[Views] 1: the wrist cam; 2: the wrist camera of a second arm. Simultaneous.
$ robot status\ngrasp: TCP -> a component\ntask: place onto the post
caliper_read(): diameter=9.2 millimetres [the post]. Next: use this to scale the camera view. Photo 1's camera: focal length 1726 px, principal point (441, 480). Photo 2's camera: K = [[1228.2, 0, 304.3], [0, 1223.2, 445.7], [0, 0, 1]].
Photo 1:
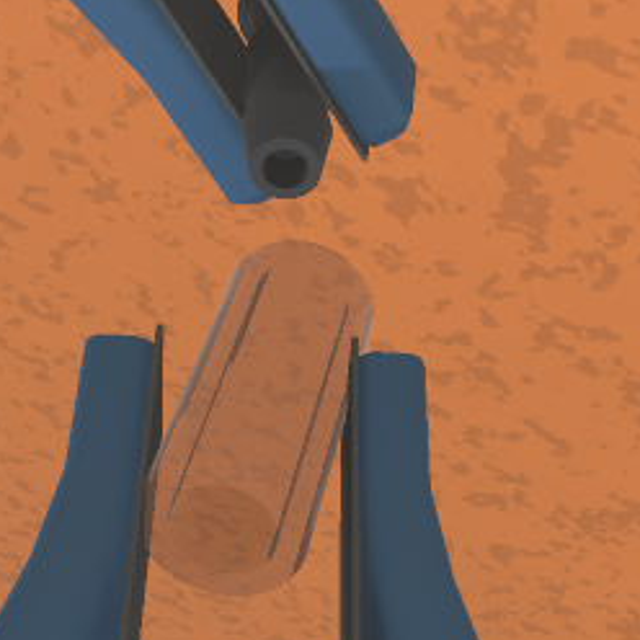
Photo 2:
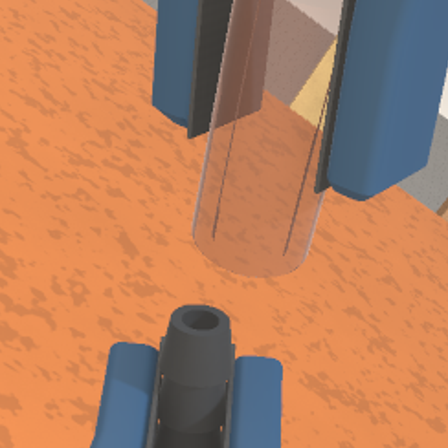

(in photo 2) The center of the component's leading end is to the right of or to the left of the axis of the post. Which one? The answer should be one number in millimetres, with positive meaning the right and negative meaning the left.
5
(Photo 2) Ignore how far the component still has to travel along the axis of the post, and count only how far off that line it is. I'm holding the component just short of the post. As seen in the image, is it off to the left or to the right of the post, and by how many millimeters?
To the right, 5 mm
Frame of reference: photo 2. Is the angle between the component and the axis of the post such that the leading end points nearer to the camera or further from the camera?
further
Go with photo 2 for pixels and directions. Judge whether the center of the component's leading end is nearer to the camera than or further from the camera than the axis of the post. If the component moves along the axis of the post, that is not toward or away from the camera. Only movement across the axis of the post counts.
further
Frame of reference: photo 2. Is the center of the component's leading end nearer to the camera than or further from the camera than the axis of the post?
further
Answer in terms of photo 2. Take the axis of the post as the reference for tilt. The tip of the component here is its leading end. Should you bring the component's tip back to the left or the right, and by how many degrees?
The right, 5°
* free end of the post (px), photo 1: (285, 169)
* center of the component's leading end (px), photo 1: (301, 303)
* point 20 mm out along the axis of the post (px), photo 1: (279, 298)
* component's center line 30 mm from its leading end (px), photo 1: (238, 484)
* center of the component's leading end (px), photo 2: (250, 239)
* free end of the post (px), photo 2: (200, 319)
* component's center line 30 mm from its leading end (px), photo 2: (300, 24)
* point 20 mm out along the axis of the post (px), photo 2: (215, 166)
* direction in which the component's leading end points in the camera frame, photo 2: [-0.21, 0.65, 0.73]
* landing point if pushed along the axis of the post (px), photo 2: (245, 277)
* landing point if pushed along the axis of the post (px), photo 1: (302, 270)
